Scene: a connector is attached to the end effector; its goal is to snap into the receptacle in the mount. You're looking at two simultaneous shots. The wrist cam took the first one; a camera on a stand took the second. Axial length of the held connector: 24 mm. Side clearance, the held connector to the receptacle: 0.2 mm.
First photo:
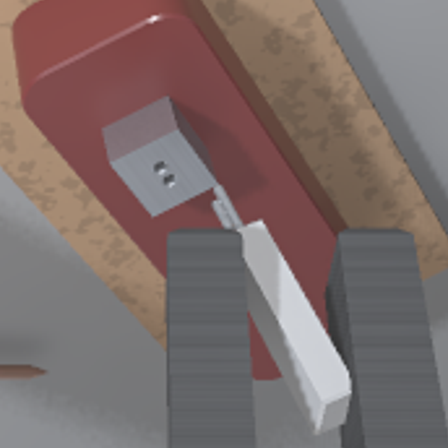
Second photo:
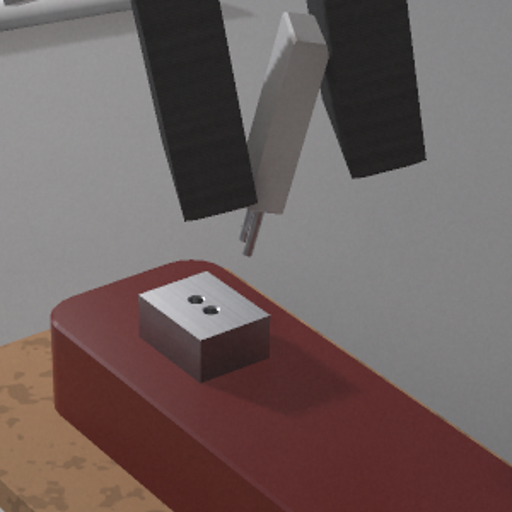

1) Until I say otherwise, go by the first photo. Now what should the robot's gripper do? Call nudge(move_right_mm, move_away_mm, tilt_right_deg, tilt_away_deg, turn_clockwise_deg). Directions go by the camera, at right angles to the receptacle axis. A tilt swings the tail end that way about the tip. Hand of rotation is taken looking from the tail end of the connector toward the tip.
nudge(-4.6, 0.8, -11, -8, -27)
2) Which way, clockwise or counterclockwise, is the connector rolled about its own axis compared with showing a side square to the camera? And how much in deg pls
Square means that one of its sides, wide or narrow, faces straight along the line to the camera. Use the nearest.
Hard to tell from this view: probably between 43° clockwise and 14° clockwise. A closer look or another angle would help.
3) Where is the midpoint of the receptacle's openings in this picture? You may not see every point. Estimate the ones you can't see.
(165, 174)
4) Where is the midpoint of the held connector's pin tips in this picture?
(216, 195)
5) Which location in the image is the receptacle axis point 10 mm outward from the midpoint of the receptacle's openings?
(185, 251)
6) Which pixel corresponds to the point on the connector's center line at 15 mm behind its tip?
(286, 322)
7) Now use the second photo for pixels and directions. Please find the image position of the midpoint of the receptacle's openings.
(203, 304)
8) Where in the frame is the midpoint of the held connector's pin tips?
(245, 246)
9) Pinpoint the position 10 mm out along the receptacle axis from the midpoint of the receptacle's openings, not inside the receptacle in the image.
(203, 215)
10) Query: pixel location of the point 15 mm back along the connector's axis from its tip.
(282, 114)
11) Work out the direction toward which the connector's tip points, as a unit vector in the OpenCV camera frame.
[-0.16, 0.78, 0.60]
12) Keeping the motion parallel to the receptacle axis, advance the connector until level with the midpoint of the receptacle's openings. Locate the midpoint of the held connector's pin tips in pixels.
(244, 292)
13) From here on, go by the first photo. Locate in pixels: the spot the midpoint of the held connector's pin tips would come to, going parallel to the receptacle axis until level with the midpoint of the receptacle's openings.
(204, 156)
